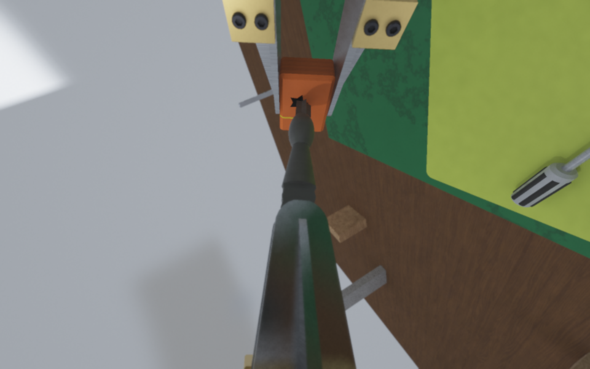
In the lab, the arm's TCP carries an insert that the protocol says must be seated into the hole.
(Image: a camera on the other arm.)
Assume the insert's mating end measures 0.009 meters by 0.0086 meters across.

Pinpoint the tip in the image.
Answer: (302, 104)

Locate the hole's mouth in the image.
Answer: (298, 102)

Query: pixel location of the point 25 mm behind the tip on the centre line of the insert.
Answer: (301, 138)

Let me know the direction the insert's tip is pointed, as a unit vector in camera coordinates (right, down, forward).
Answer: [0.06, -0.87, 0.48]

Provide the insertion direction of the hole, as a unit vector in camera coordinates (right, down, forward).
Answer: [0.03, -0.88, 0.48]

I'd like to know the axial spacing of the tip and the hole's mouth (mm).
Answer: 1.4

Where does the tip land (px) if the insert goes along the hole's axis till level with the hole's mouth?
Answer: (302, 102)

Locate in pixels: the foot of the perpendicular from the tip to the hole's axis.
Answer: (298, 104)

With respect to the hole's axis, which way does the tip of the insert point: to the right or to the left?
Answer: Right

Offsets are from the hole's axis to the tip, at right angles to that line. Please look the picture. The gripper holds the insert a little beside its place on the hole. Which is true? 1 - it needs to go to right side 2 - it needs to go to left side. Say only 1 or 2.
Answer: 2

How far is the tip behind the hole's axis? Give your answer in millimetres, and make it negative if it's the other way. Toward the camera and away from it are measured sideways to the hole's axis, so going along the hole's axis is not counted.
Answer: +0.1

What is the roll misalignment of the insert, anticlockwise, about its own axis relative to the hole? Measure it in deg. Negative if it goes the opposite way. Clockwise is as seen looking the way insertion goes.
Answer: -1
